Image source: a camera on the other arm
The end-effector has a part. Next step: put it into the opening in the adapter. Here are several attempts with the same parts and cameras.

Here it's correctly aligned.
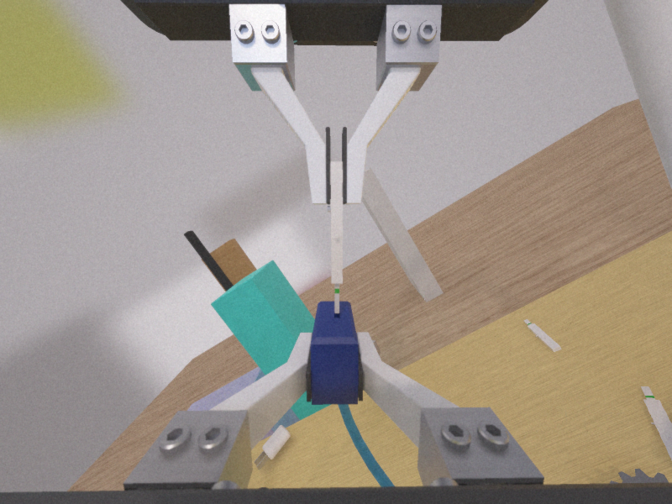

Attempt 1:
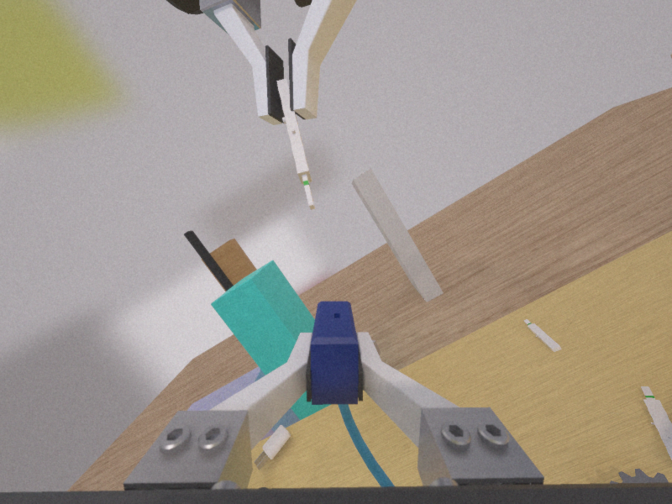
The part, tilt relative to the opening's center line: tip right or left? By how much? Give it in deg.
right, 12°
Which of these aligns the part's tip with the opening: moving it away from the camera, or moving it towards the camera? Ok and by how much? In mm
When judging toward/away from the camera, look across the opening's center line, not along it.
towards, 0.6 mm
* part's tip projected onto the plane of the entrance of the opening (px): x=314, y=315

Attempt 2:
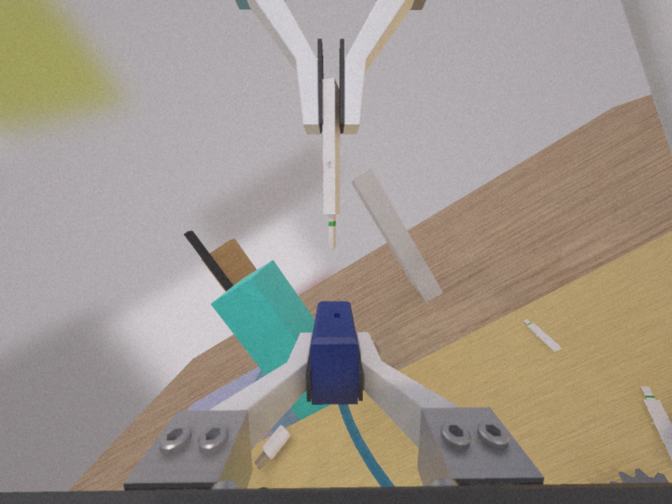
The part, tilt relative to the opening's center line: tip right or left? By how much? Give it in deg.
0°
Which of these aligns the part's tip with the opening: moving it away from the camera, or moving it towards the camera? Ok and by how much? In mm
away, 1.9 mm
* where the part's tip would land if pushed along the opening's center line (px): x=332, y=317

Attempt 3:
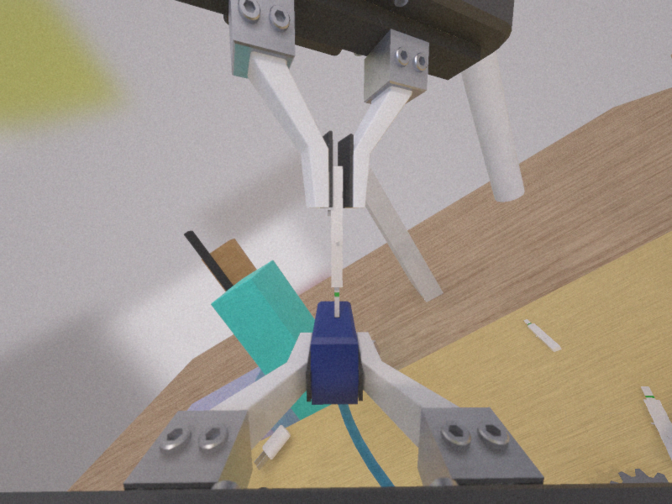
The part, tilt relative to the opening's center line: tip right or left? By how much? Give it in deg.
0°
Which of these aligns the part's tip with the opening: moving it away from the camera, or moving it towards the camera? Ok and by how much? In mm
towards, 0.1 mm
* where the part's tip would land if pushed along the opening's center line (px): x=336, y=315

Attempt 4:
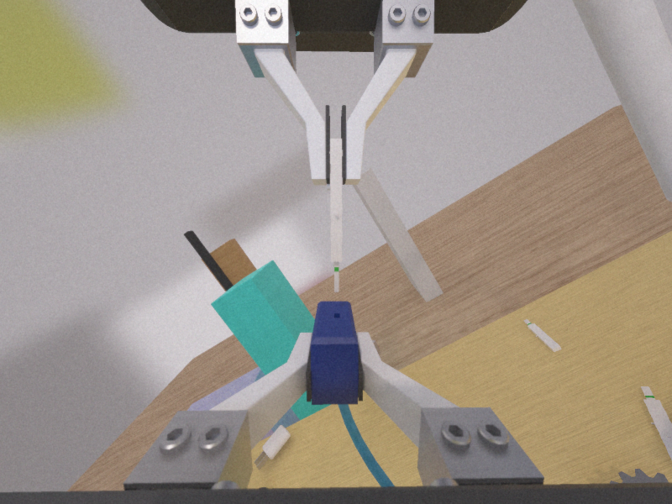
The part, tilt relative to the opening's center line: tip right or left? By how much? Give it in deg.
0°
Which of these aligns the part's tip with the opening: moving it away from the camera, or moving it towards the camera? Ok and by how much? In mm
towards, 1.6 mm
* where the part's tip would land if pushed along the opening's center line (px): x=336, y=314

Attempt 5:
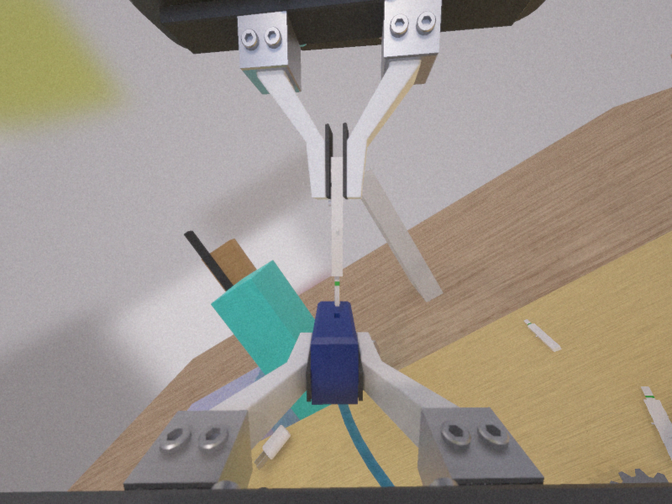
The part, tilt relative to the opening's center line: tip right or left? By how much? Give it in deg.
0°
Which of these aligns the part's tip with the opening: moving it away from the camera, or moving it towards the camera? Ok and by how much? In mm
towards, 2.1 mm
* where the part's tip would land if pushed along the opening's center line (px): x=337, y=313

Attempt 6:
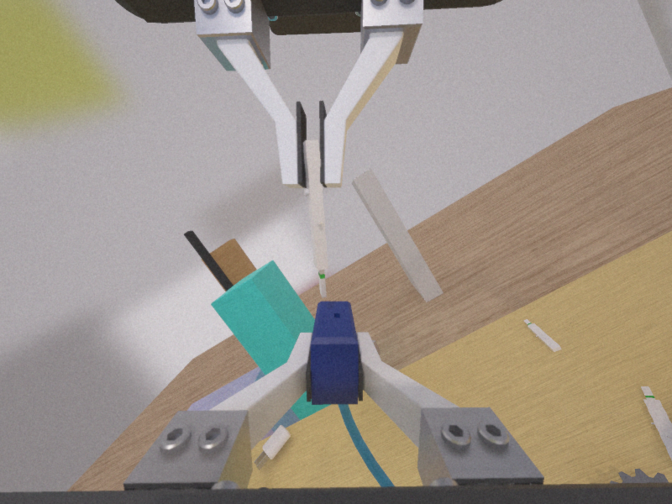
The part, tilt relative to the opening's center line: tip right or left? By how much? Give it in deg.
right, 3°
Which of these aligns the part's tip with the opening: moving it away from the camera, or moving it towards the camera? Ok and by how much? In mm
towards, 1.3 mm
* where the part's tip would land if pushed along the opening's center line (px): x=323, y=314

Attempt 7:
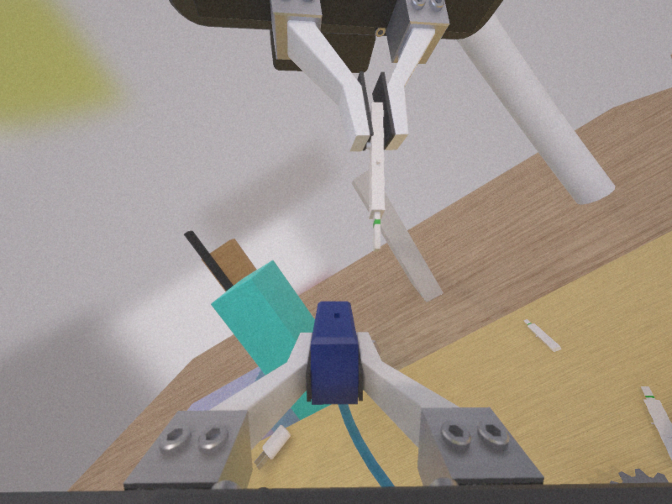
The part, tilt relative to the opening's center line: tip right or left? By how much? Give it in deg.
left, 1°
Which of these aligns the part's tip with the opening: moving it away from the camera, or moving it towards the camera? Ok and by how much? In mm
away, 11.5 mm
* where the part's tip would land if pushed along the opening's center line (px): x=375, y=329
